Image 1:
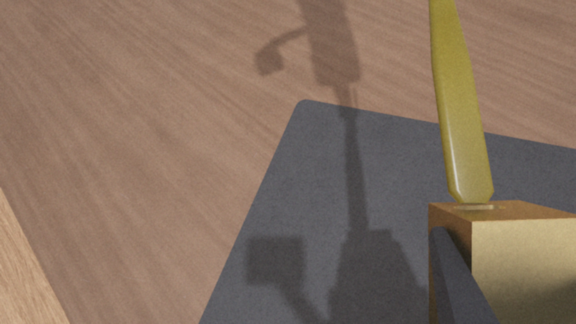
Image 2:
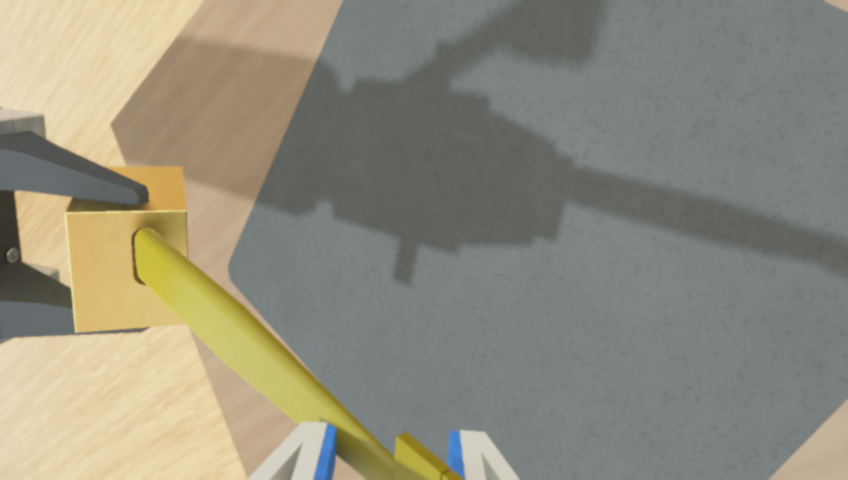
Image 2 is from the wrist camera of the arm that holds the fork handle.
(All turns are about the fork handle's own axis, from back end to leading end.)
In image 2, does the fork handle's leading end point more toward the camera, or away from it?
Away

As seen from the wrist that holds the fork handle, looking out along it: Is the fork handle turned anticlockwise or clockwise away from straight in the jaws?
Clockwise
